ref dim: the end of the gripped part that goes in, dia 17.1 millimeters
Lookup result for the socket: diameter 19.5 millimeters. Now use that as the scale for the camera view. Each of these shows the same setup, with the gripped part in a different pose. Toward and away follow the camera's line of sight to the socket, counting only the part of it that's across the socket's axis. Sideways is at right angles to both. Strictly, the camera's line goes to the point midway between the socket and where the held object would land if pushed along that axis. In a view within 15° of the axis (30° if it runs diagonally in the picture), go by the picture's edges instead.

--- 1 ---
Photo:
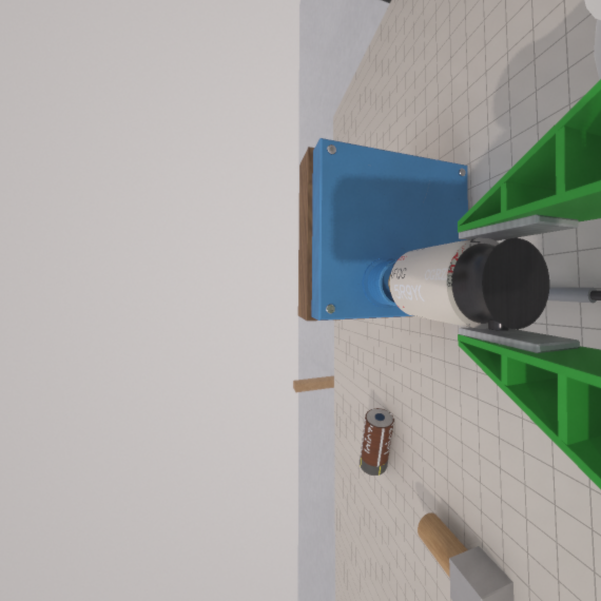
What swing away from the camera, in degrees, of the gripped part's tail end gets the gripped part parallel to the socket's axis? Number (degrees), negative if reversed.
0

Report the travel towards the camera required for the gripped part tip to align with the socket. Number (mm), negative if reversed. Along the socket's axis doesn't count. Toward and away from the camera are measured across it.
0.0
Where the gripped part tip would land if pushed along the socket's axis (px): [400, 283]
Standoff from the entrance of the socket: 3.7 mm

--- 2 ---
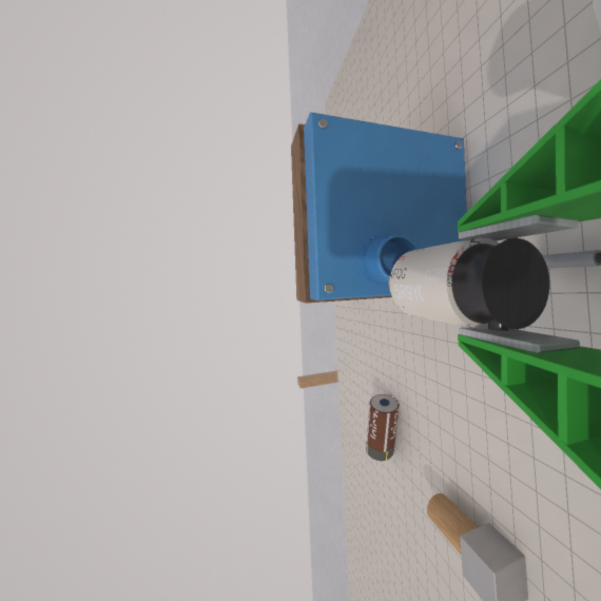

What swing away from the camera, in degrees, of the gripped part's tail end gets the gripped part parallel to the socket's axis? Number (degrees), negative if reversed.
0

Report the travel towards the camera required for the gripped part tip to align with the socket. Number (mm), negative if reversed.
1.5
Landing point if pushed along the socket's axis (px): [404, 283]
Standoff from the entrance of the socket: 0.1 mm

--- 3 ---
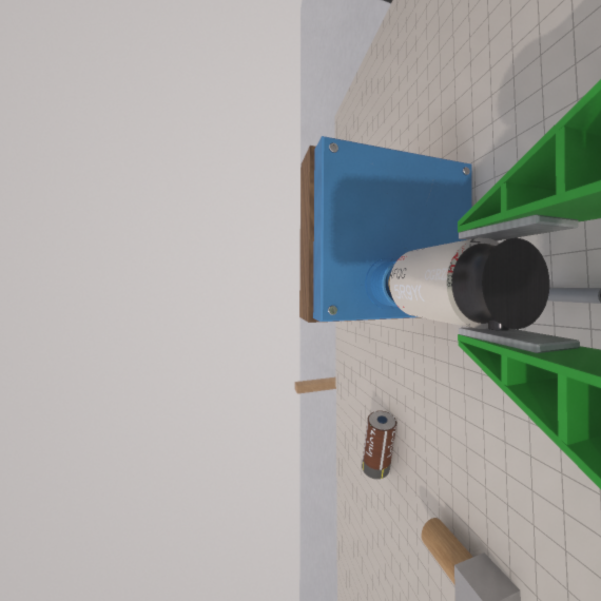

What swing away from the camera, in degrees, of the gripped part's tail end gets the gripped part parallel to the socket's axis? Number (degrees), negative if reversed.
0

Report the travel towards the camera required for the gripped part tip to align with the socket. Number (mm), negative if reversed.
0.0
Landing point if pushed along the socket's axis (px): [404, 283]
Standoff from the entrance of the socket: 0.2 mm

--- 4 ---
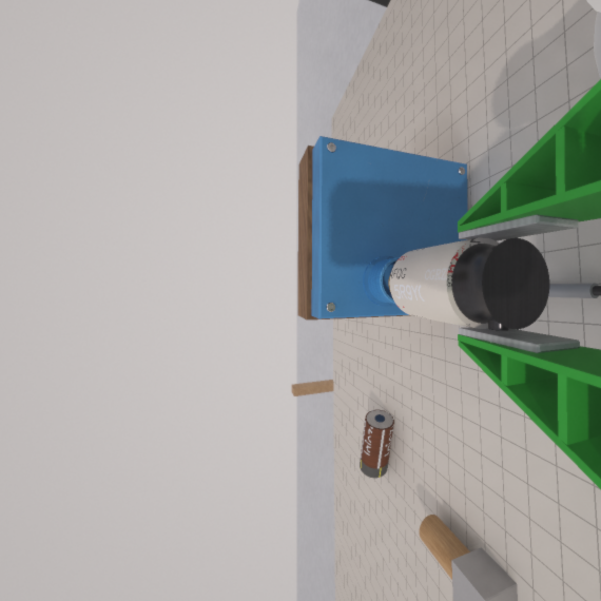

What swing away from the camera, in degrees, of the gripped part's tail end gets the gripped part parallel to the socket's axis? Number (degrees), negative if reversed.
0

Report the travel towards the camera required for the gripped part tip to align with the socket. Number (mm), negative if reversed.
0.0
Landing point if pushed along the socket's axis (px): [401, 283]
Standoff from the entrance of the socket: 2.8 mm

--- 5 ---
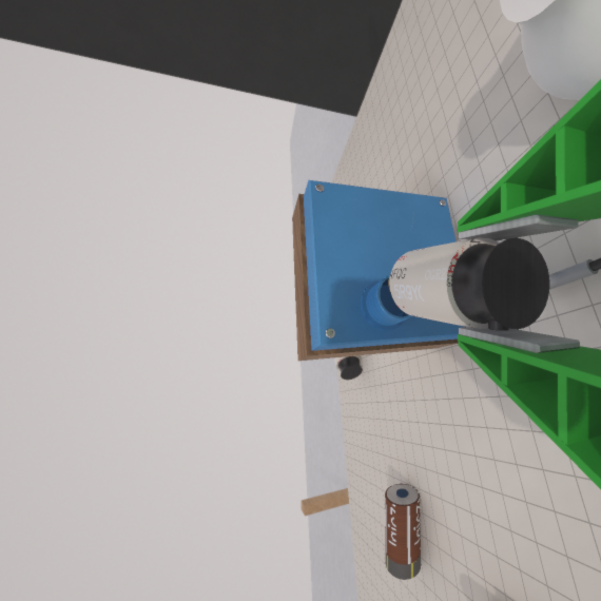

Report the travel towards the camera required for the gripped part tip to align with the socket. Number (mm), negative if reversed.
4.3
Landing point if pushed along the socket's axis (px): [401, 285]
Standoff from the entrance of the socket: 3.1 mm

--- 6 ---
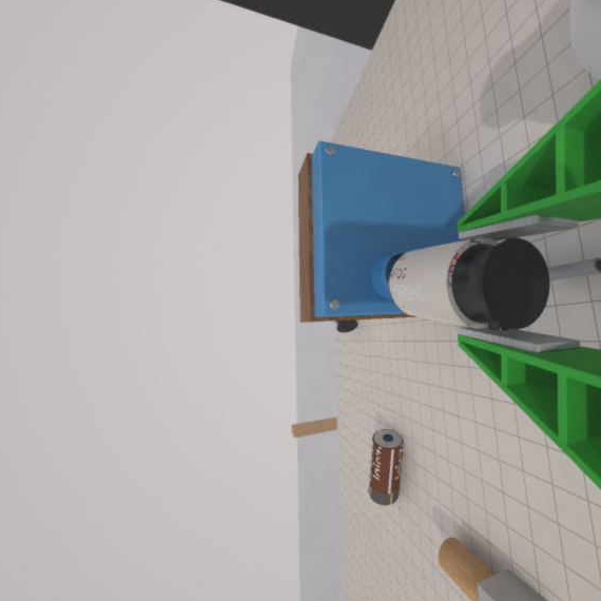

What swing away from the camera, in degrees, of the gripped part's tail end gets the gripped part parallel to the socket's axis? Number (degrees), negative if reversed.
3

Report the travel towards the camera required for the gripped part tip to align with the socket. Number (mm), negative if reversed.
-2.2
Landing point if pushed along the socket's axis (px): [403, 283]
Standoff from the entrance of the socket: 1.2 mm

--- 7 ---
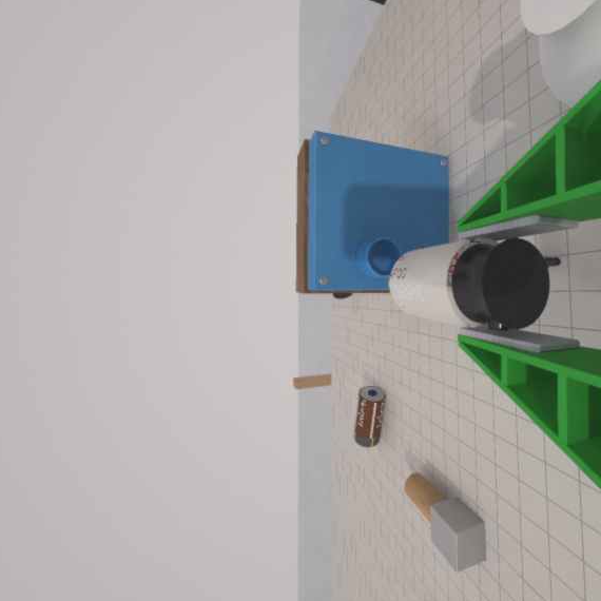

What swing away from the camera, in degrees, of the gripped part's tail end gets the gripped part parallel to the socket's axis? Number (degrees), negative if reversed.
0

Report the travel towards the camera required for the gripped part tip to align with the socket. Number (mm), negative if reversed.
-3.3
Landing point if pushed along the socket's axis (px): [381, 282]
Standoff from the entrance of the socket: 25.2 mm

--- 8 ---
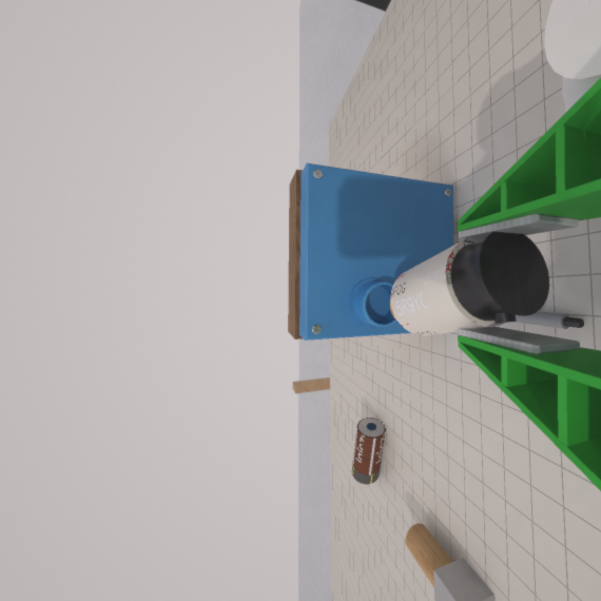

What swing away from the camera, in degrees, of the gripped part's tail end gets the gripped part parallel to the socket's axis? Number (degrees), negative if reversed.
2

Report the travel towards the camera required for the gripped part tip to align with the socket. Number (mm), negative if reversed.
5.4
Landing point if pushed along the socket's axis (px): [394, 304]
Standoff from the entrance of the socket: 12.0 mm
